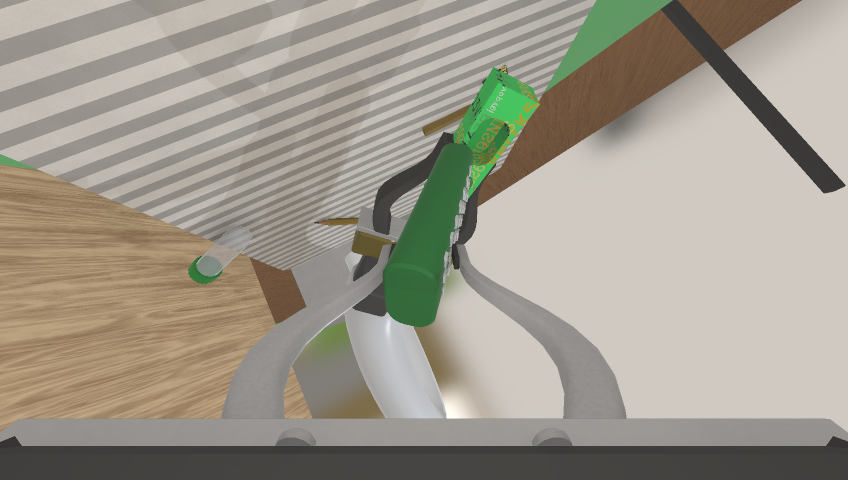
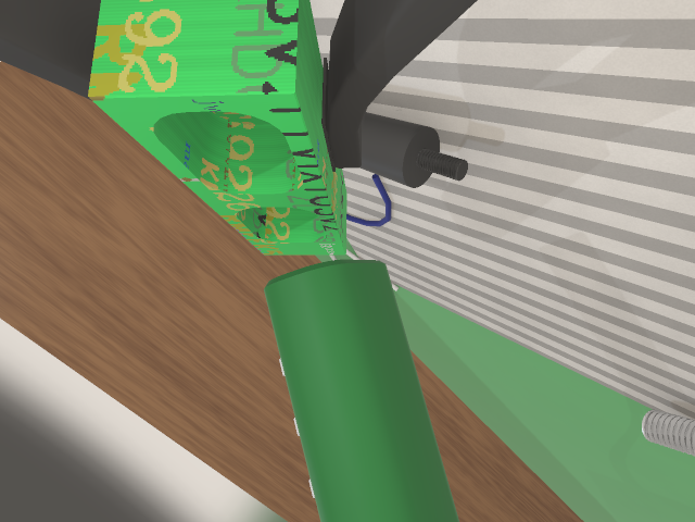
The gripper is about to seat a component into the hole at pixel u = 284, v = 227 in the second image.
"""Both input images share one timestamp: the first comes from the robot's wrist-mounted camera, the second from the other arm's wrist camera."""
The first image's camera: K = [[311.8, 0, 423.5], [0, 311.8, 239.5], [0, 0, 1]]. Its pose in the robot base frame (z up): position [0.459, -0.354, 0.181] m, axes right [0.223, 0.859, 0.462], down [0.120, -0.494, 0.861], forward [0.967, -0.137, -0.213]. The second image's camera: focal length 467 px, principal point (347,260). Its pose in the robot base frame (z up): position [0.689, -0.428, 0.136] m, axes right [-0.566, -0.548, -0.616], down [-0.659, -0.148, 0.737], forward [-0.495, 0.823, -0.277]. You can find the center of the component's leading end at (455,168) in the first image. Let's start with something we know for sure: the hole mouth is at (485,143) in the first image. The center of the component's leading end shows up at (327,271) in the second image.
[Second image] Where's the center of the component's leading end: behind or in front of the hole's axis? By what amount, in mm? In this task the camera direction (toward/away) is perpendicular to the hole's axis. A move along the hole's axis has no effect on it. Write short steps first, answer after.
The second image: leading end at (327,271), hole at (284,227)
The first image: leading end at (455,168), hole at (485,143)
Let g be the gap along the axis, d the offset away from the second image's camera, and s the offset to the right in the second image
s ≈ 10.4 mm
In the second image it looks 9.1 mm out along the axis: 0.96 g + 0.27 d - 0.01 s = 9.1
In the first image it looks -19.7 mm across the axis (right is positive): 0.78 d - 0.62 s = -19.7
Solving: g = 14.4 mm, d = -17.0 mm
Answer: in front, 17.0 mm
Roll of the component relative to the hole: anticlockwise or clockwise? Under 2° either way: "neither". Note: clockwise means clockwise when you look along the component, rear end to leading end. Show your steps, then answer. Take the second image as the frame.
Across its leading end, its midline runs from (296,282) to (361,259)
Matched to the hole, that would run from (290,281) to (365,261)
So it's rolled about 25° anticlockwise
Answer: anticlockwise
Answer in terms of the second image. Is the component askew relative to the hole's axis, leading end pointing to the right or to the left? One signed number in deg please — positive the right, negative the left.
-16
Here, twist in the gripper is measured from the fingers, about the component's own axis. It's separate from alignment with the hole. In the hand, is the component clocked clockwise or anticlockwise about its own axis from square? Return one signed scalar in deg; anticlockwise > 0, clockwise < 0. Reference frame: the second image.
-1
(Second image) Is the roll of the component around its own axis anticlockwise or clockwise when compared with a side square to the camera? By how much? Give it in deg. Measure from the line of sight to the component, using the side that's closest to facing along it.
anticlockwise, 29°
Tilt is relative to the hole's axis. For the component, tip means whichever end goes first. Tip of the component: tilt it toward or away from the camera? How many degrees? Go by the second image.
Away, 2°
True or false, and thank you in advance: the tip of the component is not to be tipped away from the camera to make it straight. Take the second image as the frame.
False
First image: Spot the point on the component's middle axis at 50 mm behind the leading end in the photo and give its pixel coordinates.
(439,214)
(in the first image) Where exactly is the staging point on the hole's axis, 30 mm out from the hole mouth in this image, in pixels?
(491,174)
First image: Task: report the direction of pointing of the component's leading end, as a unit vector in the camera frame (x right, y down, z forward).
[0.23, -0.61, 0.75]
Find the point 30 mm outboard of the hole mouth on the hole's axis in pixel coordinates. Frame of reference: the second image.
(280,345)
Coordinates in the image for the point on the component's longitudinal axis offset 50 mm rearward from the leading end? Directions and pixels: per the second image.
(391,507)
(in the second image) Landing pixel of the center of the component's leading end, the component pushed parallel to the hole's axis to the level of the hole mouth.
(329,208)
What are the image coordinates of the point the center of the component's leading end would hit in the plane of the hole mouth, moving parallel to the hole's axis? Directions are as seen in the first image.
(454,154)
